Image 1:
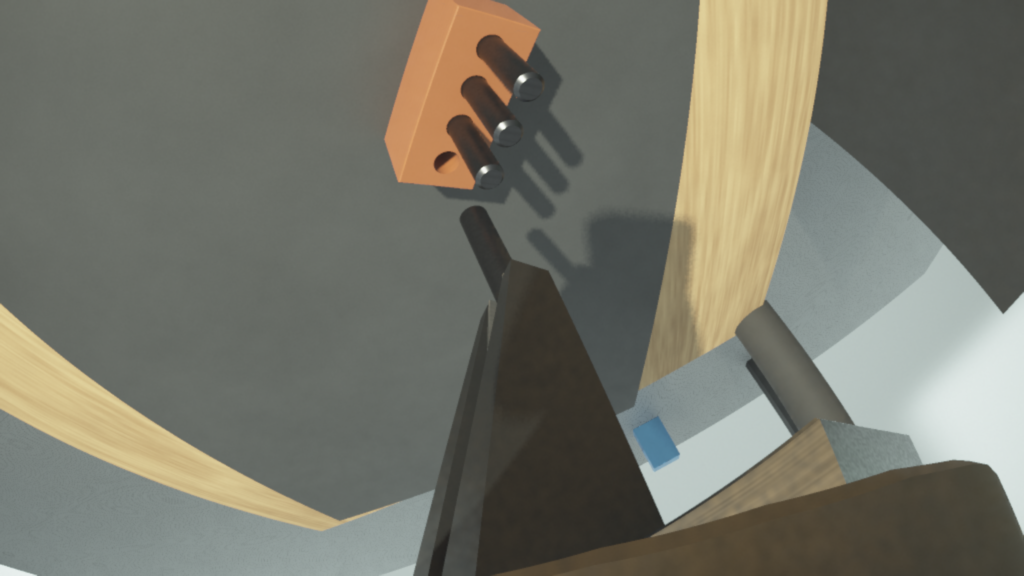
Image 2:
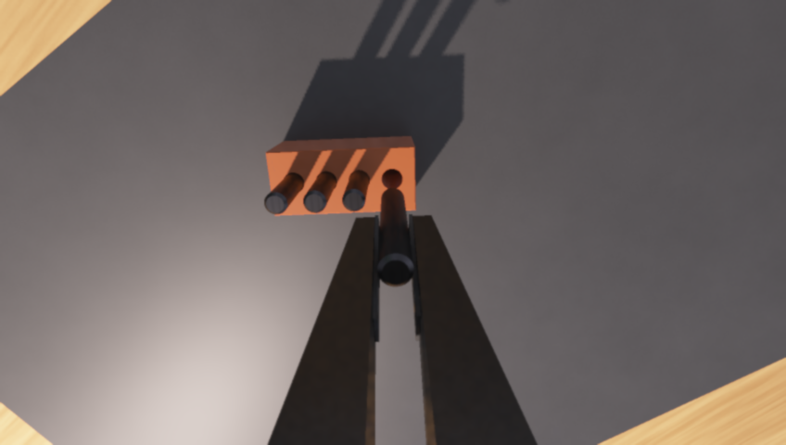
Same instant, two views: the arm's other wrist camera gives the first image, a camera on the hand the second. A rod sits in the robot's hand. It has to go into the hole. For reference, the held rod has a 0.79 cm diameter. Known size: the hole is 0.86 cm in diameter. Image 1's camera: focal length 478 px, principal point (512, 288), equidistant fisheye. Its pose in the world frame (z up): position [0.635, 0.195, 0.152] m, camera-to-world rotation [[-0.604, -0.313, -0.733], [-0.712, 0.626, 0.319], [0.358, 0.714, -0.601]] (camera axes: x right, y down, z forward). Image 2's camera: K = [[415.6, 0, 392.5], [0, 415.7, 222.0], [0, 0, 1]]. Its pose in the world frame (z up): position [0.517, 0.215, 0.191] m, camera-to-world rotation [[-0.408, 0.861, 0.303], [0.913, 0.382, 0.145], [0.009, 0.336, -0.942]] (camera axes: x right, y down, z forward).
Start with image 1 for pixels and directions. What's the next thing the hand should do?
It's lined up and straight, so guide it straight in.
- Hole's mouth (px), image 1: (446, 162)
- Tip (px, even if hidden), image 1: (472, 214)
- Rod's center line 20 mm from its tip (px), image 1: (496, 264)
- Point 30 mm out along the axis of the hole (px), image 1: (475, 221)
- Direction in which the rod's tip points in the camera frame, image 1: [-0.36, -0.72, 0.60]
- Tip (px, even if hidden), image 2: (392, 198)
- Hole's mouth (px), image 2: (392, 179)
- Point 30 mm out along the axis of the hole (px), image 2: (392, 200)
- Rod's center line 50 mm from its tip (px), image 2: (395, 261)
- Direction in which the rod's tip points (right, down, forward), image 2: [-0.01, -0.34, 0.94]
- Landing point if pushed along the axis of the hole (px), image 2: (392, 179)
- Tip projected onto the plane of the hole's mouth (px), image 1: (446, 162)
